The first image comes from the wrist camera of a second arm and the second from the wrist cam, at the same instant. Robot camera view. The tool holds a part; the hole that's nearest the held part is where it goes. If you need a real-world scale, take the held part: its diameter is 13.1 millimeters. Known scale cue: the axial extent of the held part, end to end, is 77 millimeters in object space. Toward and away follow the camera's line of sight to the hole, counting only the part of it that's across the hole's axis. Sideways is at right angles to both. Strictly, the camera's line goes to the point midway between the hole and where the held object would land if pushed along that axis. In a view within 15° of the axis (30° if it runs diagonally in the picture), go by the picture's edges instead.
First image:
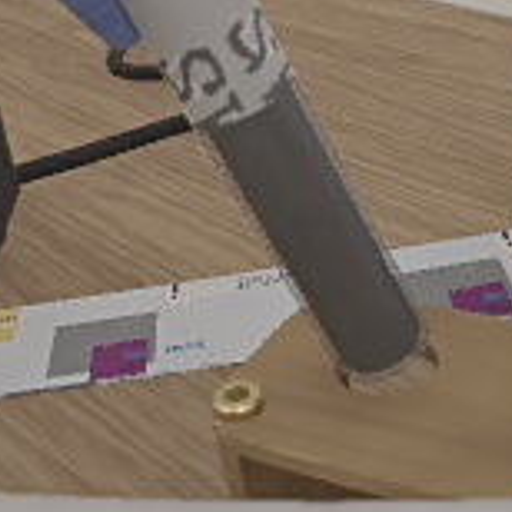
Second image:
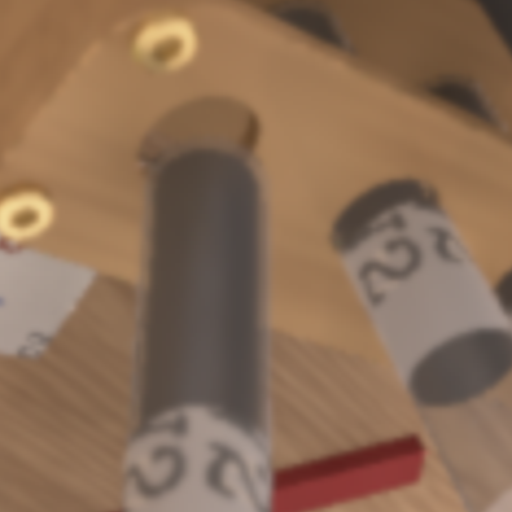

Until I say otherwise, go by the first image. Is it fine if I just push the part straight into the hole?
No. Swing the part's back end 20° right and 2° toward the camera, pivoting on its tip. Move the part 2 mm away from the camera. Then slide it straight in.
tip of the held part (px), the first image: [386, 352]
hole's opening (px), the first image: [386, 363]
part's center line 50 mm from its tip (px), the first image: [195, 12]
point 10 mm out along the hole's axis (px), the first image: [378, 300]
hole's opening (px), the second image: [199, 145]
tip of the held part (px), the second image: [207, 180]
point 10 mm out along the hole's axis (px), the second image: [228, 210]
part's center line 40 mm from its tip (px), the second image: [197, 469]
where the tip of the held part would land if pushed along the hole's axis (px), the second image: [197, 159]
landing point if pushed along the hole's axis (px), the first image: [389, 372]
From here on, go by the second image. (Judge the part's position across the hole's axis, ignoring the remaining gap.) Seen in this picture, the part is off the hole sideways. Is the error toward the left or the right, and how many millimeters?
Toward the left, 1 mm
